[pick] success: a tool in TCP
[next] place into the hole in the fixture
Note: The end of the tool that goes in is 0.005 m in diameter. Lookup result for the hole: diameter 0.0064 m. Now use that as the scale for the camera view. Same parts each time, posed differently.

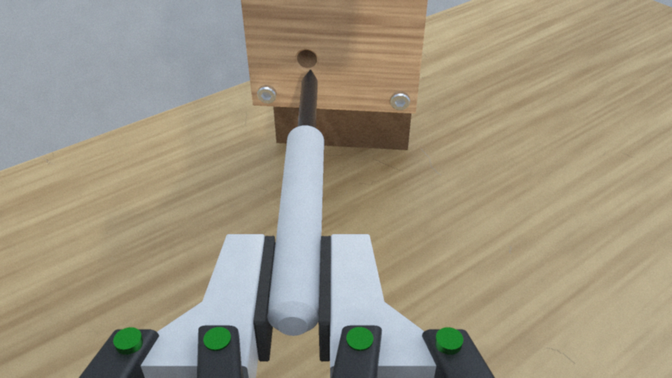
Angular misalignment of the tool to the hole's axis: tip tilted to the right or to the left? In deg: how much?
Left, 5 deg
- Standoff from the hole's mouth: 2.4 mm

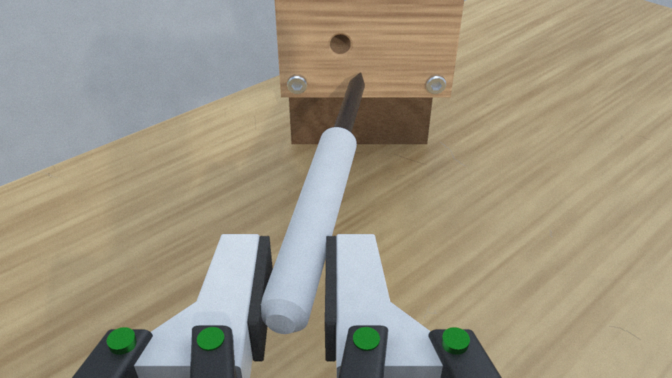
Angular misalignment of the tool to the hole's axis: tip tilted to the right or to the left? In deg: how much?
Right, 10 deg
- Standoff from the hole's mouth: 0.2 mm

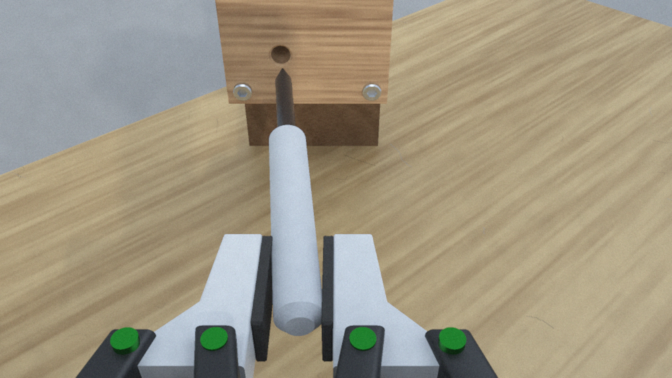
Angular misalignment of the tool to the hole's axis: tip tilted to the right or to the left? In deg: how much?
Left, 6 deg
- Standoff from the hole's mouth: 10.0 mm
